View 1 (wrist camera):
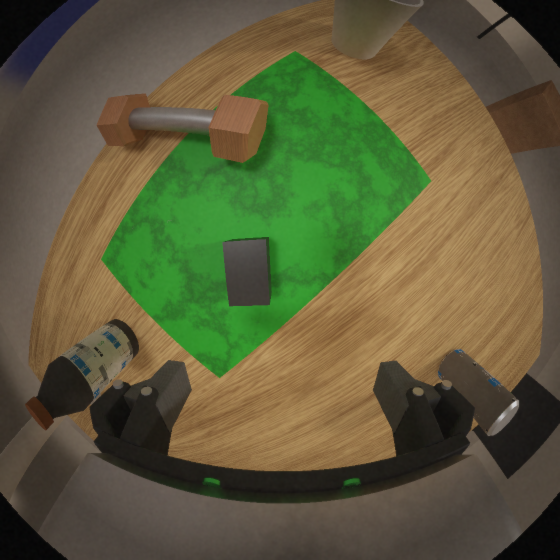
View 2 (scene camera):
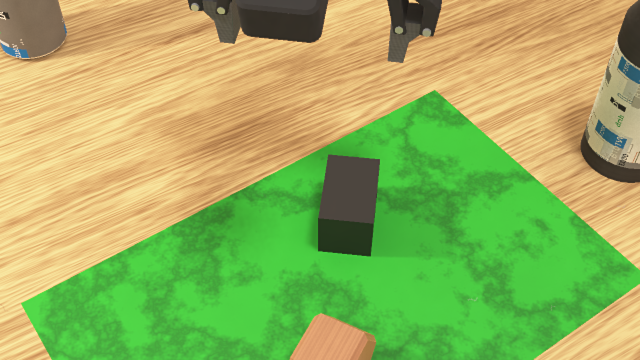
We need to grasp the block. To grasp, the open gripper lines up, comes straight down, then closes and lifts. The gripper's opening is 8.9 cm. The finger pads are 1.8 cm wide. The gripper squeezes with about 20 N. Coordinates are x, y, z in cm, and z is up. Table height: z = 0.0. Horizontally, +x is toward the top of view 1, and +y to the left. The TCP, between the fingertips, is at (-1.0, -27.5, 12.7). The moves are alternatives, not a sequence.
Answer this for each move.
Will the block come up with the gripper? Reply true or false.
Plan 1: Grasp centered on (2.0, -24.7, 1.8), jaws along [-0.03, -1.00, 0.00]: true
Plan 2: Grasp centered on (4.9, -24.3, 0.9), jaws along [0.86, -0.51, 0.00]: false
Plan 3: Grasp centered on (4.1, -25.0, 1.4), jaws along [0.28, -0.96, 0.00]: true
